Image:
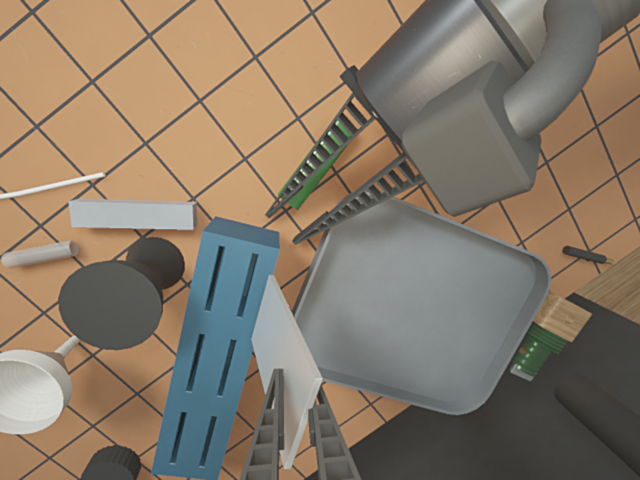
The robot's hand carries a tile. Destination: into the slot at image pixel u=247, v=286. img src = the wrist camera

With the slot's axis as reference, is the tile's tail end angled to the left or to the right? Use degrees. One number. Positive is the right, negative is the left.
13

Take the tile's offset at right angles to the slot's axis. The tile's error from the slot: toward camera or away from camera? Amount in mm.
Away from camera, 4 mm.

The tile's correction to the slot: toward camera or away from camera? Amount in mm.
Toward camera, 4 mm.

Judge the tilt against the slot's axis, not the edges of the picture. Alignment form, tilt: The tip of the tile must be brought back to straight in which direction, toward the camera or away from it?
The tip must be brought back 4° away from the camera.

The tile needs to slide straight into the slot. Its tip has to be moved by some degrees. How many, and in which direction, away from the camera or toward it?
4 degrees, away from the camera.

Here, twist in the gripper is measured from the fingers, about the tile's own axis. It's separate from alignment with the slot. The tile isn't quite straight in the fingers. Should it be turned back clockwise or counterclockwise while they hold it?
It should be turned back counterclockwise, 18 degrees.
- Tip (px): (262, 307)
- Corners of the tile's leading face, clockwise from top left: (269, 274), (273, 275), (256, 339), (251, 339)
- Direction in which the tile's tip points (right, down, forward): [-0.33, -0.35, 0.88]
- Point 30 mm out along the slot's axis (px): (243, 306)
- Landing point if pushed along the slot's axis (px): (263, 294)
